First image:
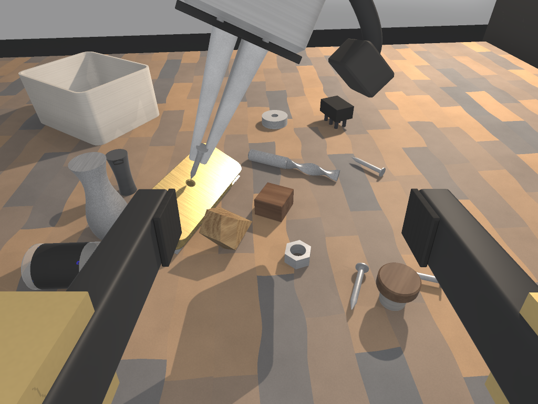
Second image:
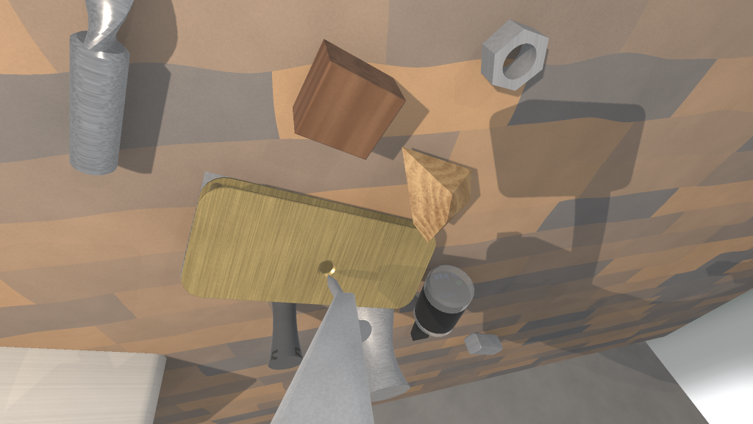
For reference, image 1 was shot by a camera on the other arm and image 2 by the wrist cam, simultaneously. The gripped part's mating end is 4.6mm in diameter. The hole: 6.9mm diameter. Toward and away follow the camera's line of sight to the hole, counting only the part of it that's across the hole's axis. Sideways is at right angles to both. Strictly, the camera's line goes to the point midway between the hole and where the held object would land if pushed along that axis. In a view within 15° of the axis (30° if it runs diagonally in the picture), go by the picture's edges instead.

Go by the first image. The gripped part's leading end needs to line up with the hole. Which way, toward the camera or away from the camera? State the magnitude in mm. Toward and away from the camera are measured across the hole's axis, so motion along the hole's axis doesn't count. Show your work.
The first image: tip at [191, 178], hole at [190, 182]
The second image: tip at [328, 275], hole at [326, 268]
Let g be the gap along the axis, d the offset away from the first image's camera, and s the offset to the right in the first image
s ≈ -0.9 mm
In the first image it looks 3.8 mm out along the axis: 0.67 g + 0.74 d = 3.8
In the second image it looks 3.2 mm out along the axis: 0.57 g - 0.35 d - 0.74 s = 3.2
Solving: g = 4.9 mm, d = 0.7 mm
So: toward, 0.7 mm
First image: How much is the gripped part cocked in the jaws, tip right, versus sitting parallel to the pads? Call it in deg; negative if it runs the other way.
+1
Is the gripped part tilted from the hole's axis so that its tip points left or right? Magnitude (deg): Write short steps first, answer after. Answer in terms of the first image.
Tip at [191, 178]
30 mm back along its center line: [199, 155]
If it were straight, that would be at [199, 155]
The difference has a component of 0.3 px left
At about 1.24 px/mm, that's 0.3 / 1.24 = 0.2 mm
Its back end leans asin(0.2 / 30) = 0° that way
So: 0 degrees
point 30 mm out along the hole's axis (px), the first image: [199, 160]
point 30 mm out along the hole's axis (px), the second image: [347, 306]
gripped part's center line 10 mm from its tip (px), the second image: [334, 287]
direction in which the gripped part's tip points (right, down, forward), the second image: [-0.41, -0.36, 0.84]
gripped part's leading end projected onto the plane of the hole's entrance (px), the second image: [325, 270]
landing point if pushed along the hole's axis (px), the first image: [189, 182]
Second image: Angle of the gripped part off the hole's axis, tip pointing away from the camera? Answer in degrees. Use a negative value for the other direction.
0
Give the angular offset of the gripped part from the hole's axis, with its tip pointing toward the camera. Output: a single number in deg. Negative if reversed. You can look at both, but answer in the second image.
0
